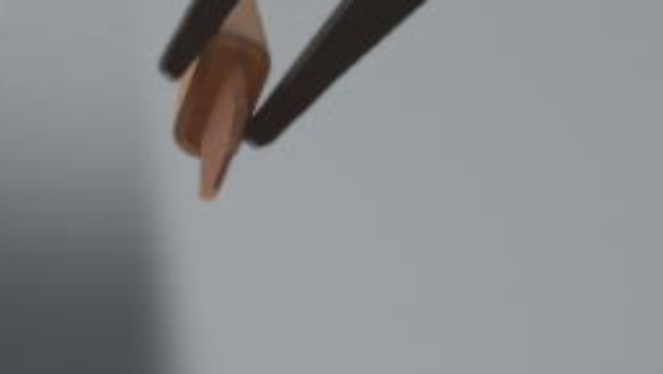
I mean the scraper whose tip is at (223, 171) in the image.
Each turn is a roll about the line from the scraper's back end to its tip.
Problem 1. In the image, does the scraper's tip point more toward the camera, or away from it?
Toward
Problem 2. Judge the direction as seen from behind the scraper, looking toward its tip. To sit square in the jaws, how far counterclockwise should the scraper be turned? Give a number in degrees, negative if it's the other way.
19
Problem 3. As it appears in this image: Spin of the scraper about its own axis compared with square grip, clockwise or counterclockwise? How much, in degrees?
Counterclockwise, 19°
